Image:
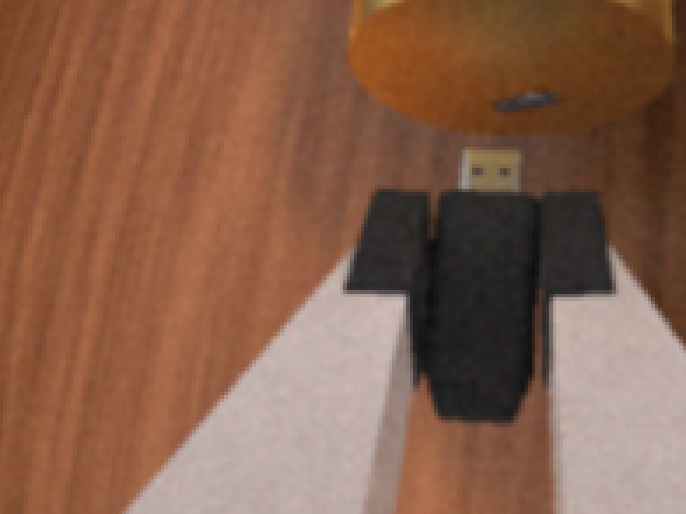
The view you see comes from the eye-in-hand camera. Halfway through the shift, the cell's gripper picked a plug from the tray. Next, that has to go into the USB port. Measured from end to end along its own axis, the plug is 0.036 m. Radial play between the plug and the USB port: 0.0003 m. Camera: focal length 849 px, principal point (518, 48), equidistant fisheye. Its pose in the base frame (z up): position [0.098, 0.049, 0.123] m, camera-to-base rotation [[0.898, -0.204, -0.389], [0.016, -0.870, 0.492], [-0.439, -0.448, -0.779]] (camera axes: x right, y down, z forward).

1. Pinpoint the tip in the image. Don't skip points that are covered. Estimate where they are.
(492, 153)
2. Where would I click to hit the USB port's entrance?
(525, 102)
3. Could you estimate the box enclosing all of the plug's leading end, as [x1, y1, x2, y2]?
[462, 148, 523, 158]
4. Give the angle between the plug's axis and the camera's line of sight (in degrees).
62.8°
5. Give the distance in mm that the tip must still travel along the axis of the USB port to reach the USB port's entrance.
8.1 mm
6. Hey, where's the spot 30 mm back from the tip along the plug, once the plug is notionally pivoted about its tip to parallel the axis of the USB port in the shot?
(486, 376)
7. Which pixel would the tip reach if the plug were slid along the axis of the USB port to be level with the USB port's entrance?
(494, 99)
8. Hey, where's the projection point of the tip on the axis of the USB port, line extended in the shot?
(525, 156)
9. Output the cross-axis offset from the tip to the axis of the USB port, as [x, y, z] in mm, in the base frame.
[3.6, 0.0, -2.6]
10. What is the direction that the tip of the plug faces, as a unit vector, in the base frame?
[-0.01, 1.00, -0.09]
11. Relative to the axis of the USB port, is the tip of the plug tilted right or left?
right
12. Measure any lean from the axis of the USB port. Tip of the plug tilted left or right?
Right
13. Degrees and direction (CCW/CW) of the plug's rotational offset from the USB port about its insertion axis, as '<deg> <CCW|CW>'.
26.1 CW
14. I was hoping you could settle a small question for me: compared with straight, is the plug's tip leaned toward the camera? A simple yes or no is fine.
No
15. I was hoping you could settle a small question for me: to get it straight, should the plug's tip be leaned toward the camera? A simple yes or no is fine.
Yes
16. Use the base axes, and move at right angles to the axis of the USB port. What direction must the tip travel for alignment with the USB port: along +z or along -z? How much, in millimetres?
-z, 2.6 mm
